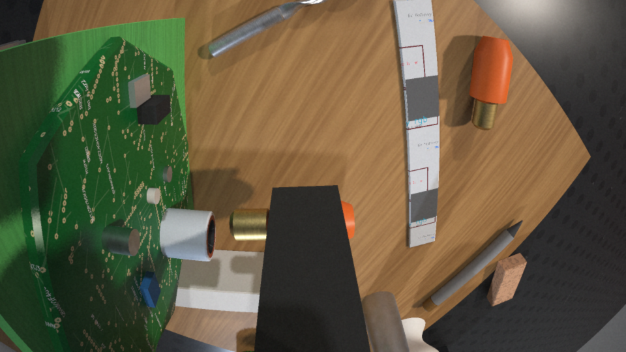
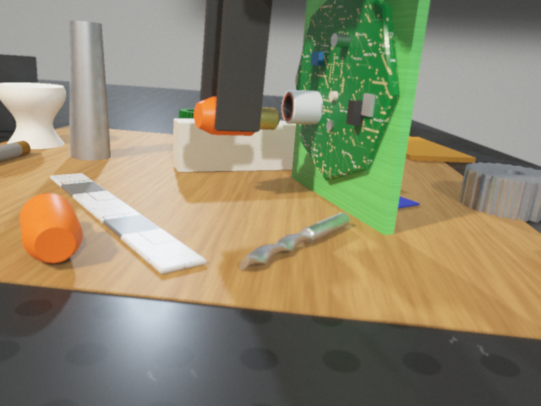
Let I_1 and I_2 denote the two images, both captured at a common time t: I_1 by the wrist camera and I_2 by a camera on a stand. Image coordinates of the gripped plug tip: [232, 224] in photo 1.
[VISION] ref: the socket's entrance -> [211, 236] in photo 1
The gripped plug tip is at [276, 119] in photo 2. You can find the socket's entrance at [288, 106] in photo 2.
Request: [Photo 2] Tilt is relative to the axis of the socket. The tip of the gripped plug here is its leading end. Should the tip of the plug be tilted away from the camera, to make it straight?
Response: No
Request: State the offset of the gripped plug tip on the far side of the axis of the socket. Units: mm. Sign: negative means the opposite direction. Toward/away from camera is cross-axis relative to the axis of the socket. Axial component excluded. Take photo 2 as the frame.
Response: 0.1
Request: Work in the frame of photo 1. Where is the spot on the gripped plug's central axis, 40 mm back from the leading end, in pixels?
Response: [351, 220]
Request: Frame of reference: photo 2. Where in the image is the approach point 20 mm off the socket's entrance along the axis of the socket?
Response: [249, 105]
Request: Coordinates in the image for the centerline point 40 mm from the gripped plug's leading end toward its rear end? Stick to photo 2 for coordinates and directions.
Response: [198, 115]
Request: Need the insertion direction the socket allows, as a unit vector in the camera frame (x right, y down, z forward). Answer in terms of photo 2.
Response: [0.93, -0.04, 0.36]
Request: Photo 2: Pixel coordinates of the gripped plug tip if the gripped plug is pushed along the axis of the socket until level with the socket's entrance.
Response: [287, 119]
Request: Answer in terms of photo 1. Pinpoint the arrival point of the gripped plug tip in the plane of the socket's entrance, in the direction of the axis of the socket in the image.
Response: [214, 223]
